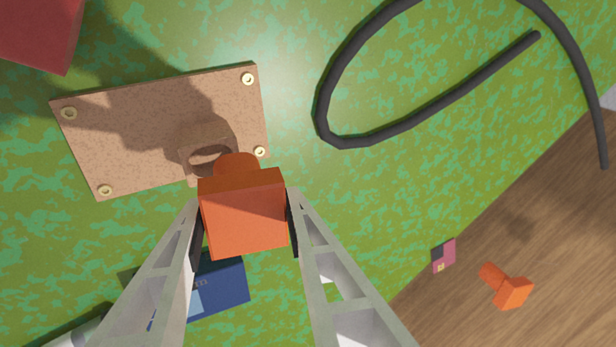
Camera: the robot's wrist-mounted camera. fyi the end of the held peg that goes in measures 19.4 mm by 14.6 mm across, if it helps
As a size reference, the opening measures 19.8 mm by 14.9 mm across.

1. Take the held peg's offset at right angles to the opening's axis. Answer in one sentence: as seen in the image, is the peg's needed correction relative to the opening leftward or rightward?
Its needed correction is leftward.
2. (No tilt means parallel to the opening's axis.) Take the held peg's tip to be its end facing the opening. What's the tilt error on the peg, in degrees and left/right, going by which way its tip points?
8° right
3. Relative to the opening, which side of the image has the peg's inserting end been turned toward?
Right
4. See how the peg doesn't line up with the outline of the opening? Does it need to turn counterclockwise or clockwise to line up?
counterclockwise
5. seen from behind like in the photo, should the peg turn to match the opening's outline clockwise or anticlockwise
anticlockwise
